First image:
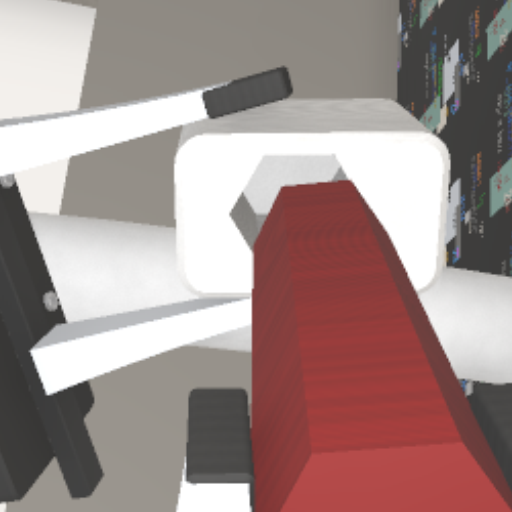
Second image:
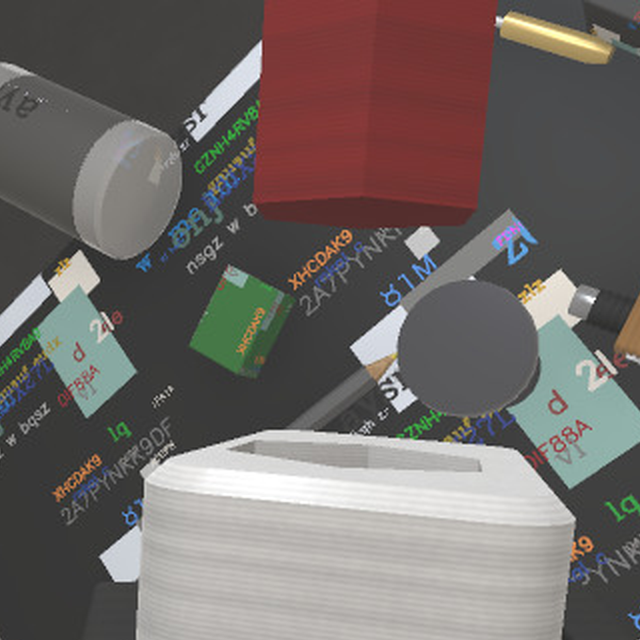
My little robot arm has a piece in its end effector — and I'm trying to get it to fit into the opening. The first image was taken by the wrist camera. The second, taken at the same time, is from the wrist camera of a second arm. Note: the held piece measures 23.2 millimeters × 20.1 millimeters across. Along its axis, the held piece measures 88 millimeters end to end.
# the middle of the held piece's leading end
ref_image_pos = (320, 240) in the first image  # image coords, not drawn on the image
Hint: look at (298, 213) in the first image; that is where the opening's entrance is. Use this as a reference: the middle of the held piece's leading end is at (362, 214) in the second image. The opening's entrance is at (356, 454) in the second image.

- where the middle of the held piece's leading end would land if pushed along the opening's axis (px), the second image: (342, 451)
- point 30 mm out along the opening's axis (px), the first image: (312, 261)
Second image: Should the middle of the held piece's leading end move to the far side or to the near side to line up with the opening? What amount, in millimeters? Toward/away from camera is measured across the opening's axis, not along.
near side, 2 mm
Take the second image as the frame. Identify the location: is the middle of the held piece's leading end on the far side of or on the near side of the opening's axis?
far side
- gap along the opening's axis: 23 mm
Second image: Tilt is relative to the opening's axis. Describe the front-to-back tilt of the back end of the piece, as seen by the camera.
Leaning toward the camera
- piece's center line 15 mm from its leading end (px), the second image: (375, 49)
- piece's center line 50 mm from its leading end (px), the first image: (347, 361)
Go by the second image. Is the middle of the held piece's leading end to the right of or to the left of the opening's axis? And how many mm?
left, 1 mm
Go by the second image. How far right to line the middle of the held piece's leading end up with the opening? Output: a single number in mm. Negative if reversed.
1
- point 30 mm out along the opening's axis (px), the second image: (384, 135)
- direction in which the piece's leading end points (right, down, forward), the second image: [-0.05, 0.98, 0.17]
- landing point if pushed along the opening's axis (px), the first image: (308, 205)
